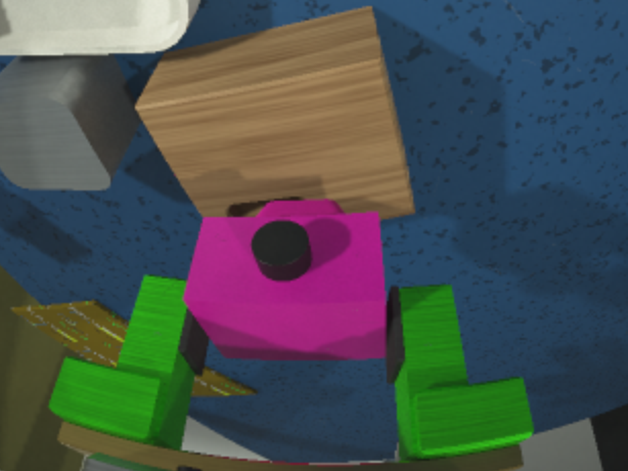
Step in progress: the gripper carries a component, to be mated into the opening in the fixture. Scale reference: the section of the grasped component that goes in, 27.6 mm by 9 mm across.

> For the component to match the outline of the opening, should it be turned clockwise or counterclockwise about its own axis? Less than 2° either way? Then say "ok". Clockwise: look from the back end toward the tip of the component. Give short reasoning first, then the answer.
Across its tip, its midline runs from (265, 208) to (338, 205)
Matched to the opening, that would run from (267, 212) to (337, 202)
So it's rolled about 9° clockwise
=> Counterclockwise
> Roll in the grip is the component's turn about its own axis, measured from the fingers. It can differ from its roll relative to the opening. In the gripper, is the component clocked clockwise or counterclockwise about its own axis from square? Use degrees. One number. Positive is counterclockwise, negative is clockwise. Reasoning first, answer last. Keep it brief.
Across its tip, its midline runs from (265, 208) to (338, 205)
Square in the fingers, that would run from (265, 206) to (338, 208)
So it's rolled about 6° counterclockwise
=> 6
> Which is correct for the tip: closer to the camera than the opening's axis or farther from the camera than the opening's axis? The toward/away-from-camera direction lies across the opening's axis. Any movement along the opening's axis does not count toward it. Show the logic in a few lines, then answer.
Tip at (301, 207), opening at (269, 211)
Gap along the axis ≈ 6.2 mm
Pushed straight in, it lands at (302, 192)
Its miss has a component of 22.0 px closer to the camera
Scale that way ≈ 1.93 px/mm
Offset = 22.0 / 1.93 = 11.4 mm
=> Closer
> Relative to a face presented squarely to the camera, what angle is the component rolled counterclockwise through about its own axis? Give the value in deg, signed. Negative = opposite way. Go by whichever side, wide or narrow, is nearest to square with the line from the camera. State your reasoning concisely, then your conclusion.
Across its tip, its midline runs from (265, 208) to (338, 205)
Square to the camera, that would run from (265, 205) to (338, 209)
So it's rolled about 10° counterclockwise
=> 10
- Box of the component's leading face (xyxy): [265, 199, 338, 215]
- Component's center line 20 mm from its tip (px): (298, 262)
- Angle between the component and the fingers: 0°
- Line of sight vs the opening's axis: 52°
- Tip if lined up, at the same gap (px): (267, 226)
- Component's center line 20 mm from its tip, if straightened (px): (298, 262)
